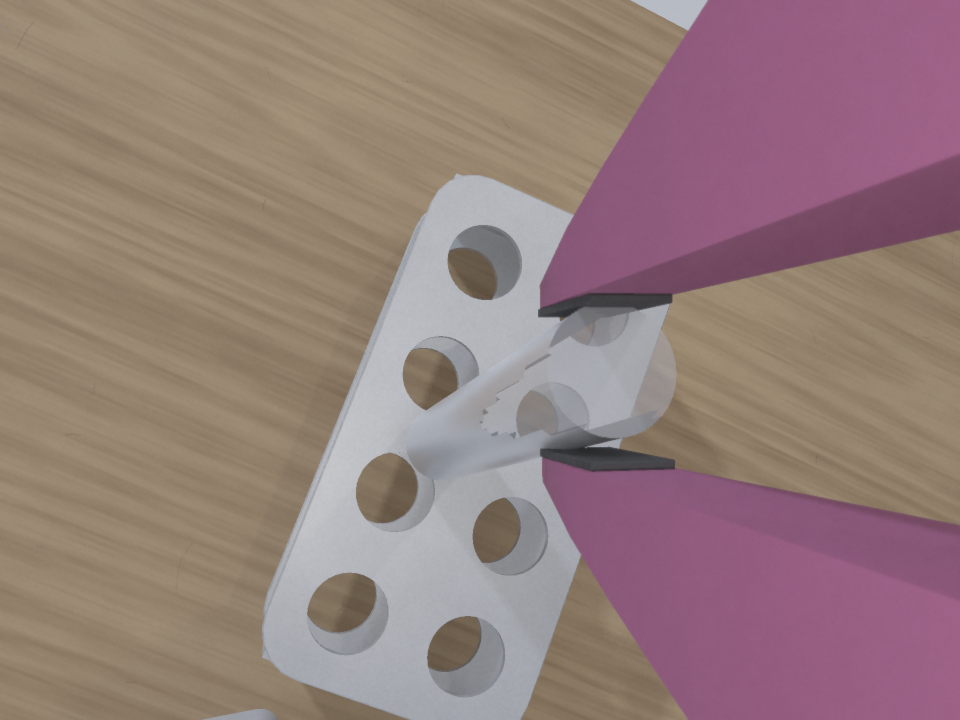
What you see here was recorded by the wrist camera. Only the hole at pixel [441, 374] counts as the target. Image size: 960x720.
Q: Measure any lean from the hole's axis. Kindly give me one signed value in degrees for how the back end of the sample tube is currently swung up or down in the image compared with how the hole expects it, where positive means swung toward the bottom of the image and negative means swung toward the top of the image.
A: -4°

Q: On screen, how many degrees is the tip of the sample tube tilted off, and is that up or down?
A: 4°, down

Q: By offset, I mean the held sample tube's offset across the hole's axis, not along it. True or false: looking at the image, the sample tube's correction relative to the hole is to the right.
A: True

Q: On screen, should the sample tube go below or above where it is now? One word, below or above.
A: above
